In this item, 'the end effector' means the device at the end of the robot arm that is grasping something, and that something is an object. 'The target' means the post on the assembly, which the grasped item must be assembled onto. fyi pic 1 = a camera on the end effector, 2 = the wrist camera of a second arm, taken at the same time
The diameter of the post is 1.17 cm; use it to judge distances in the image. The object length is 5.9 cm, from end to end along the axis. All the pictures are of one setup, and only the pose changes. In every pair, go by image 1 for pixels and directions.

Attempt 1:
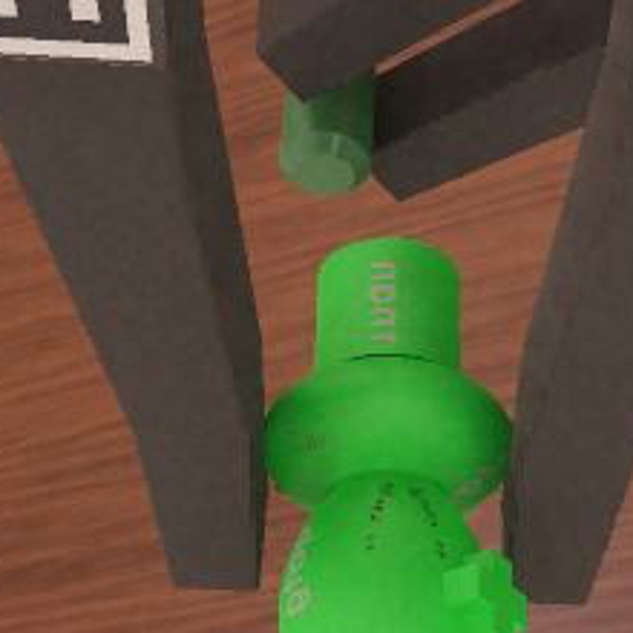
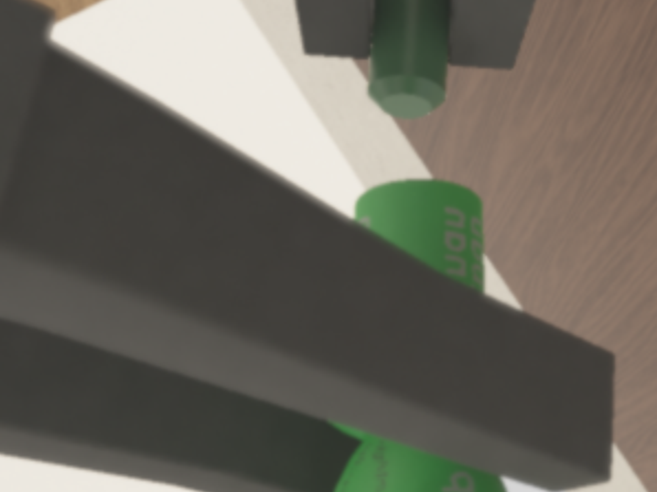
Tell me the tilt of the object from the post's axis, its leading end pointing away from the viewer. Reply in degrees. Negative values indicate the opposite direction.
-3

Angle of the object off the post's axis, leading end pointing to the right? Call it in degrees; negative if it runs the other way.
-2

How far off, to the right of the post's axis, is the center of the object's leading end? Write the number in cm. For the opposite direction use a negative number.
+0.9

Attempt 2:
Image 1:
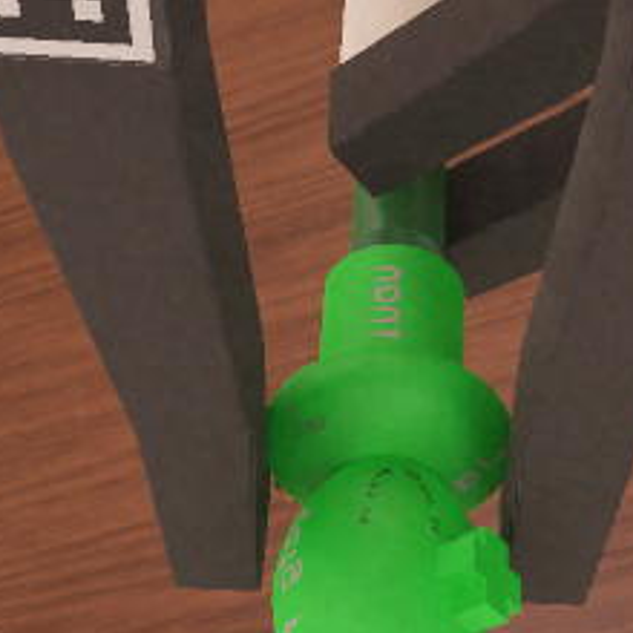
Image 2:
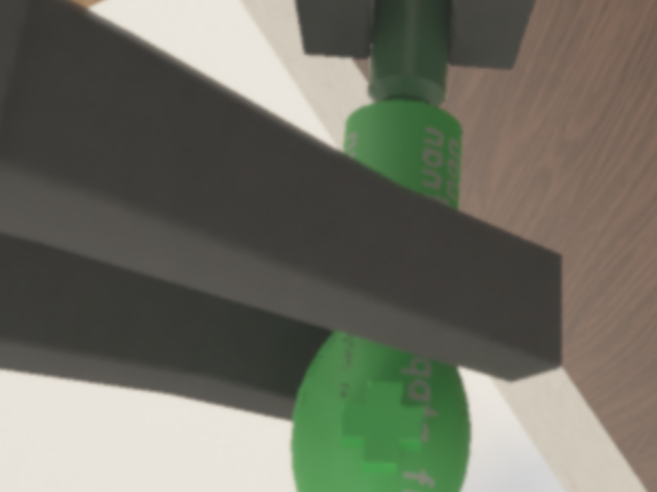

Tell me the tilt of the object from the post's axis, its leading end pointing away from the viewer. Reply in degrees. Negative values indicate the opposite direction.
0

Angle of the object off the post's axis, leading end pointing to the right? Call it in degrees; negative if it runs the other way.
0

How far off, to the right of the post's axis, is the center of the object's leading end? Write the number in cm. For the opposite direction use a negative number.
0.0

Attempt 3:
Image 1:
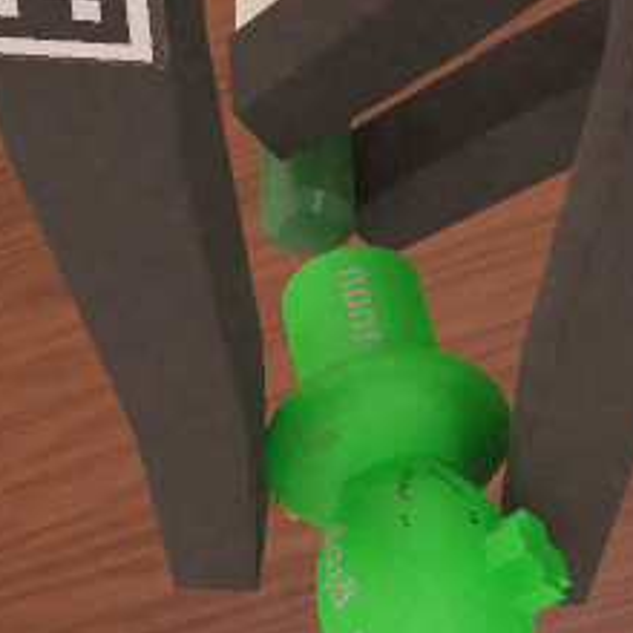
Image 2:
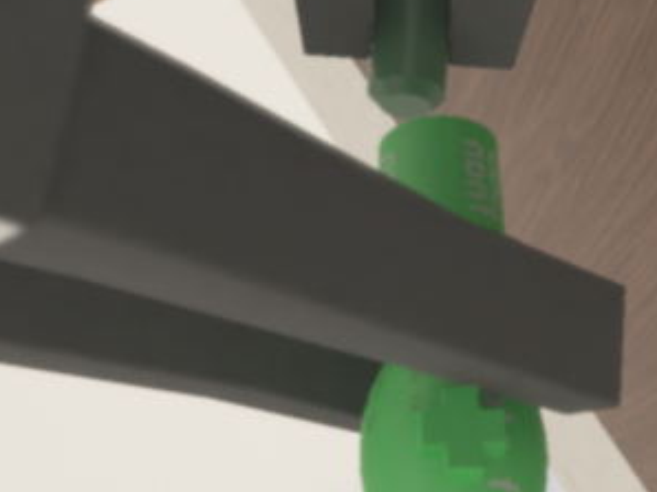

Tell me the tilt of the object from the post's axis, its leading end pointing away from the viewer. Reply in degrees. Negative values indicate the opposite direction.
-1

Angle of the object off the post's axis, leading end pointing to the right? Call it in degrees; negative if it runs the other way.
-8

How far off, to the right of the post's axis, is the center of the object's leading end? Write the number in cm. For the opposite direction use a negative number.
+0.5

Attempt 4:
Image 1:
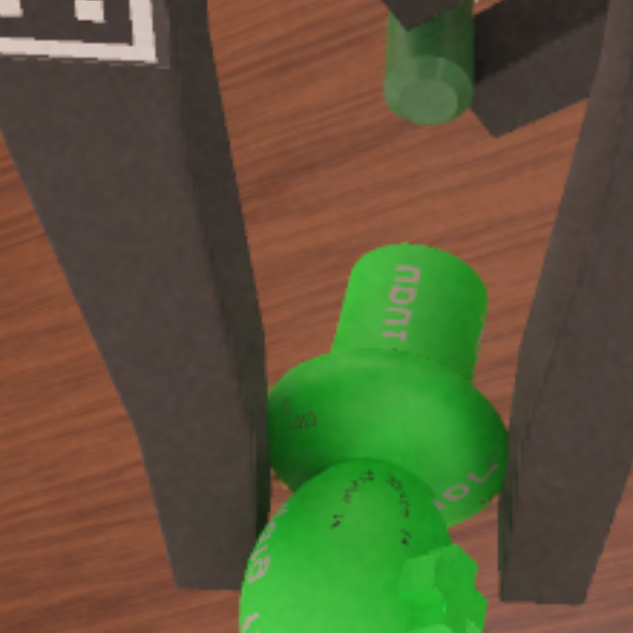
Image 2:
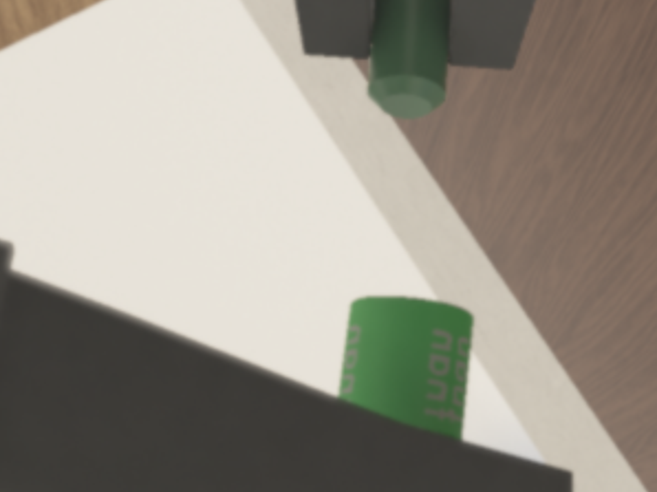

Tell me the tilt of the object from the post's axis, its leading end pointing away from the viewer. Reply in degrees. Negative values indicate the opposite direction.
-2

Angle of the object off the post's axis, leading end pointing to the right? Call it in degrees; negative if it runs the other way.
+8

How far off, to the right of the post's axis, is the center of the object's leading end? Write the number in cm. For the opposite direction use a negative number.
0.0

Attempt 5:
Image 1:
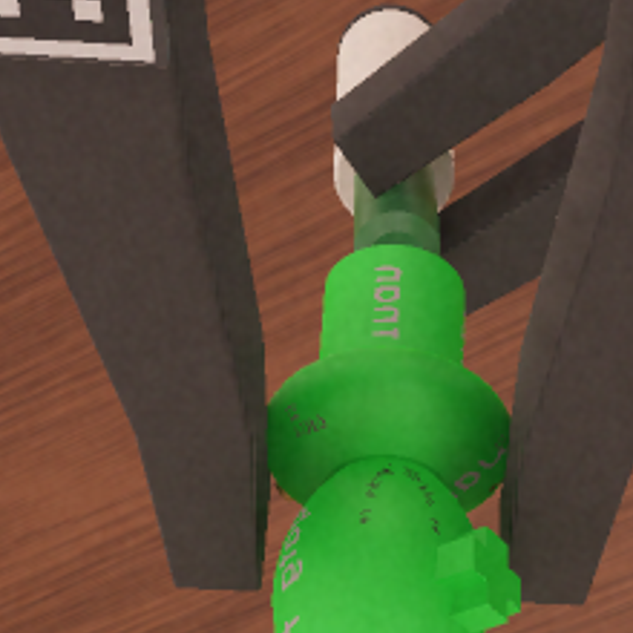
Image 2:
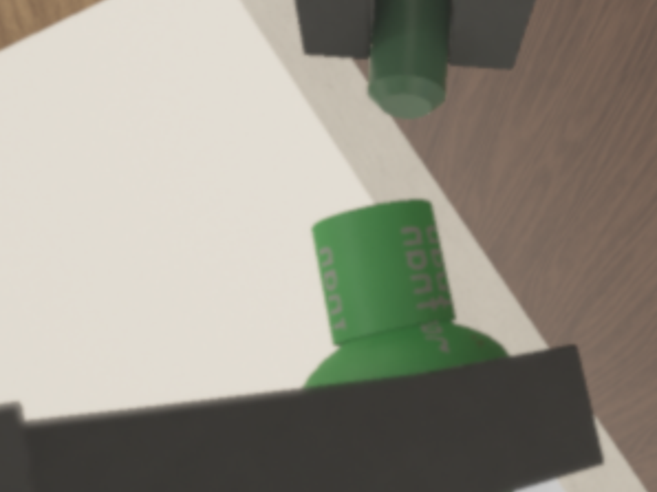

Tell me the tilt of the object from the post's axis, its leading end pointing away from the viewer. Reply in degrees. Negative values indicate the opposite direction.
-21

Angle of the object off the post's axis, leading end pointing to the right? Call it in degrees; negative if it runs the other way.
+3

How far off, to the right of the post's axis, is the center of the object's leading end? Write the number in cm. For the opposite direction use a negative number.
0.0
